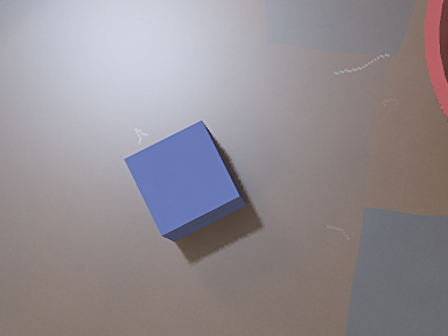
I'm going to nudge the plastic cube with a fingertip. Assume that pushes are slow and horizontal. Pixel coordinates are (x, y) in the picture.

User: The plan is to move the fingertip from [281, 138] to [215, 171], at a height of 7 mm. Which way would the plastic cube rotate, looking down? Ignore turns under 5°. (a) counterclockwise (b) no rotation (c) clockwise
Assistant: b
